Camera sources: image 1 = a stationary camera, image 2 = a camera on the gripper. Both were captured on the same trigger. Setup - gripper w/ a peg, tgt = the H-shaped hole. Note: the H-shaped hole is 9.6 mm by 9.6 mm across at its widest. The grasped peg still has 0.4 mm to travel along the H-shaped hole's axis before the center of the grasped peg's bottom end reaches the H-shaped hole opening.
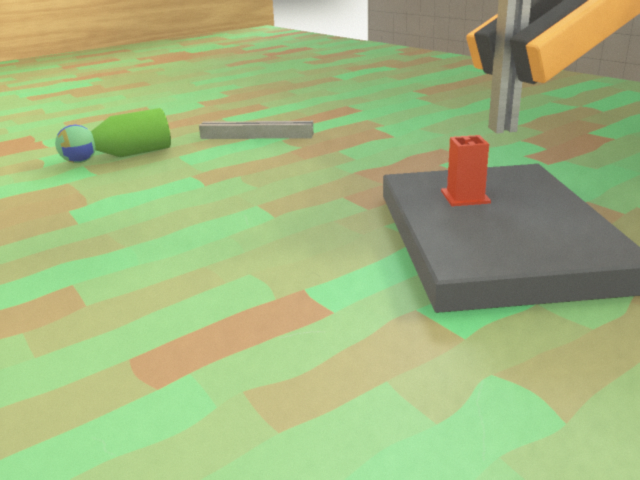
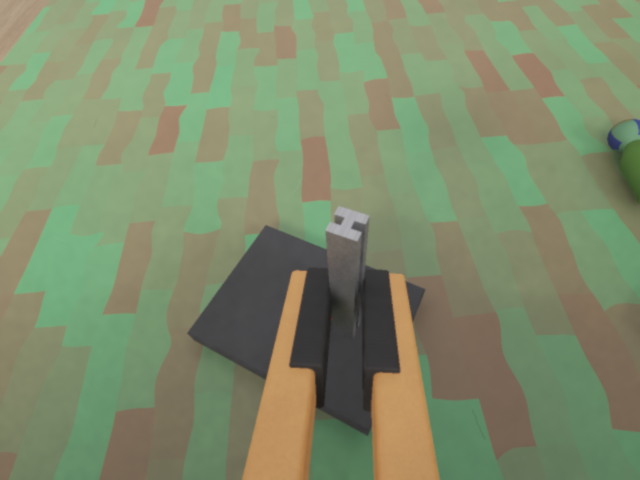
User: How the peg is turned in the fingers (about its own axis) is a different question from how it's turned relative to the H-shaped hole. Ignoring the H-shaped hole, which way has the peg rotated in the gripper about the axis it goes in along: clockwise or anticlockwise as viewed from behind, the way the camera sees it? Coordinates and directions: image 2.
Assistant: clockwise
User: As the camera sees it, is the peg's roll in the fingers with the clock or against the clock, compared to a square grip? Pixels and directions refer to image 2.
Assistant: with the clock
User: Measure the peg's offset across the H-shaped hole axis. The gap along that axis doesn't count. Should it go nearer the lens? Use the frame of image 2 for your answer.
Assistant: No
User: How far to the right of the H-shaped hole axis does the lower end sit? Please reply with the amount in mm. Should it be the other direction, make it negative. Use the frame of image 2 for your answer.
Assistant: 1.8
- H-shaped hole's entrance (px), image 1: (469, 140)
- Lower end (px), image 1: (502, 129)
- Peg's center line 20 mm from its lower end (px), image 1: (506, 81)
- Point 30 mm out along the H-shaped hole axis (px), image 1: (474, 65)
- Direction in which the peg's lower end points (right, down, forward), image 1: [0.05, 0.89, 0.45]
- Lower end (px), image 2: (346, 327)
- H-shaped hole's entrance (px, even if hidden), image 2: (342, 285)
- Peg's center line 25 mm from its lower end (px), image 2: (347, 302)
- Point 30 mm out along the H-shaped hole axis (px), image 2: (342, 250)
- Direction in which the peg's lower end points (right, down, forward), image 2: [0.06, 0.57, 0.82]
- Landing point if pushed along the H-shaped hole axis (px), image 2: (346, 327)
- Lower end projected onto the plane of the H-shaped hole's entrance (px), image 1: (502, 130)
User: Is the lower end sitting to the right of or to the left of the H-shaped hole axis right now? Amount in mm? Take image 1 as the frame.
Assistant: 12.9 mm right
